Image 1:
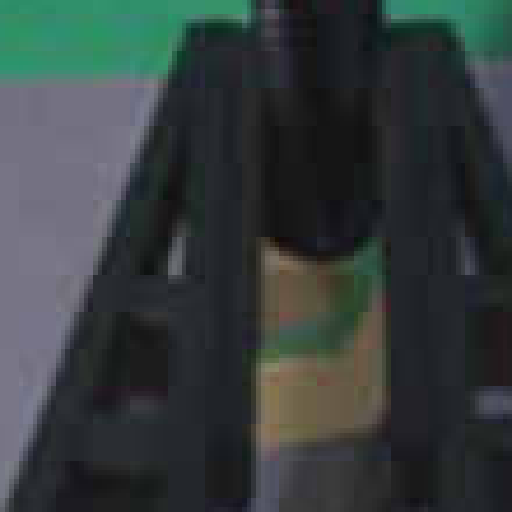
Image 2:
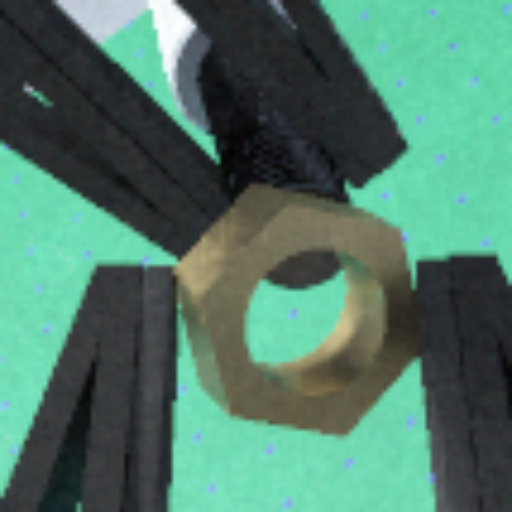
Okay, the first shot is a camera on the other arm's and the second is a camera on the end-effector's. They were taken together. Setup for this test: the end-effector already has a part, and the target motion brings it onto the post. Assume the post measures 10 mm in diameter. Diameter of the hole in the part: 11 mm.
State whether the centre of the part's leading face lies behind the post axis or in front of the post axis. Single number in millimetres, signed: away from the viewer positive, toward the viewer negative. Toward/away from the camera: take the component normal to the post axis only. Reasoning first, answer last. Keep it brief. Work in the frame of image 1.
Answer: Image 1: leading end at (285, 289), post at (320, 221)
Image 2: leading end at (280, 294), post at (301, 238)
Let g be the gap along the axis, d the offset away from image 1's camera, and s the offset to the right in image 1
s ≈ -2.9 mm
In image 1 it looks 5.3 mm out along the axis: 0.7 g - 0.71 d - 0.01 s = 5.3
In image 2 it looks 3.5 mm out along the axis: 0.48 g + 0.81 d - 0.35 s = 3.5
Solving: g = 6.6 mm, d = -0.9 mm
Answer: -0.9
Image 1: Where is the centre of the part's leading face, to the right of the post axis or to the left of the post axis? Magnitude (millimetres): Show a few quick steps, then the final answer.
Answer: Leading end at (285, 289), post at (320, 221)
Gap along the axis ≈ 6.7 mm
Pushed straight on, it lands at (284, 229)
Its miss has a component of 36.1 px to the left
Scale that way ≈ 12.66 px/mm
Offset = 36.1 / 12.66 = 2.9 mm
Answer: Left, 2.9 mm
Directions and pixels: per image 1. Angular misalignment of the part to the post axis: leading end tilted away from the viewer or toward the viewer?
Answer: Away
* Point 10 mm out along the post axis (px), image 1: (320, 309)
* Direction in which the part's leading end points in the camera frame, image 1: [-0.30, -0.84, -0.45]
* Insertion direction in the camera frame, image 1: [-0.01, -0.85, -0.52]
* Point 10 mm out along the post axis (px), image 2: (321, 299)
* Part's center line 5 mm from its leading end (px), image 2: (301, 310)
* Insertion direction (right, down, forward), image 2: [-0.15, -0.37, 0.92]
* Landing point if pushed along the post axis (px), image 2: (268, 254)
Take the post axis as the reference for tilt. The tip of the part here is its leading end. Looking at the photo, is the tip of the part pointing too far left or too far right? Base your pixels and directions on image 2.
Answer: It's pointing too far left.
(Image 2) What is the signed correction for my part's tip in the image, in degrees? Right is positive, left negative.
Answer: 14°
